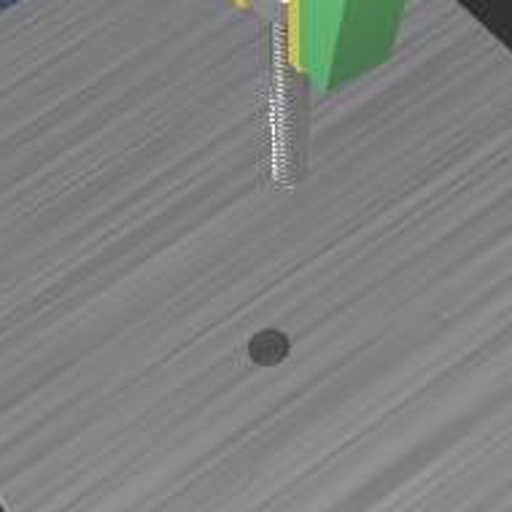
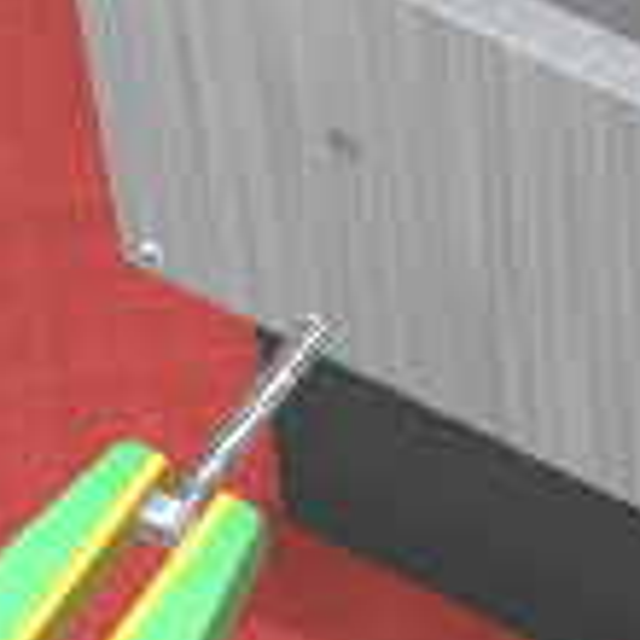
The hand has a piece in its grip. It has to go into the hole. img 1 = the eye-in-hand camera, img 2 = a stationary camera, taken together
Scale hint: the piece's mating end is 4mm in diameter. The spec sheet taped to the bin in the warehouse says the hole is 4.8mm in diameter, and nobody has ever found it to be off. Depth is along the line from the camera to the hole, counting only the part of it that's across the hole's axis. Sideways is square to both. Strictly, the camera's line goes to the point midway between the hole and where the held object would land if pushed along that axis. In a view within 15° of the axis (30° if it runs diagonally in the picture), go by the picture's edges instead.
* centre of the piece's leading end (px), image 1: (290, 175)
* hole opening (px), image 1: (269, 347)
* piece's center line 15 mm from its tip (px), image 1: (290, 84)
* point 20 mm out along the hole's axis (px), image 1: (241, 251)
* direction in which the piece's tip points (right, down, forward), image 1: [0.00, 0.52, 0.85]
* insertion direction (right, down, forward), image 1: [0.13, 0.50, 0.86]
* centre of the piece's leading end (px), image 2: (319, 325)
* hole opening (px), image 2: (342, 145)
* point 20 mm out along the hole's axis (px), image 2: (248, 270)
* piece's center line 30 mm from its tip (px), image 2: (168, 526)
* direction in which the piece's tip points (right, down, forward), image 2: [0.54, -0.78, 0.31]
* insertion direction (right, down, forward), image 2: [0.49, -0.76, 0.43]
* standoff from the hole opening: 16.6 mm
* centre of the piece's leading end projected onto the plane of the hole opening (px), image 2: (396, 222)
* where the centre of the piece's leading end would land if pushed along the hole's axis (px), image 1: (309, 258)
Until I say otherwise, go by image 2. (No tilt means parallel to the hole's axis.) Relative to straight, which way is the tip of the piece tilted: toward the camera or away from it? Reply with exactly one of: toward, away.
toward
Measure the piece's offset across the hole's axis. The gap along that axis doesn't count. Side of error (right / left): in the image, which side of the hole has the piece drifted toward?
Right
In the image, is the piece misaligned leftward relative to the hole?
No
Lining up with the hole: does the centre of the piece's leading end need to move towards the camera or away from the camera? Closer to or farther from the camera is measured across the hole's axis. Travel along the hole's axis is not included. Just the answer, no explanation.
towards
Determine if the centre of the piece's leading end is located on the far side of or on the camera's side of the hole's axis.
far side
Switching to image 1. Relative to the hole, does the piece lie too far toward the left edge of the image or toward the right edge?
It lies too far toward the right edge.
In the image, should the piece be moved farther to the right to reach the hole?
No
